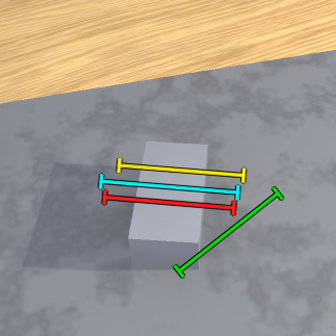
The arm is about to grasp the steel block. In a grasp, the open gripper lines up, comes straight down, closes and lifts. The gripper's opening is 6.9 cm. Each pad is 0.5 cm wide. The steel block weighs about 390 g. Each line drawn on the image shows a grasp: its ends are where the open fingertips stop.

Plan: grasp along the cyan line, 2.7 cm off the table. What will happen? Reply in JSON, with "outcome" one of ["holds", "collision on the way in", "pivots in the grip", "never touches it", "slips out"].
{"outcome": "never touches it"}
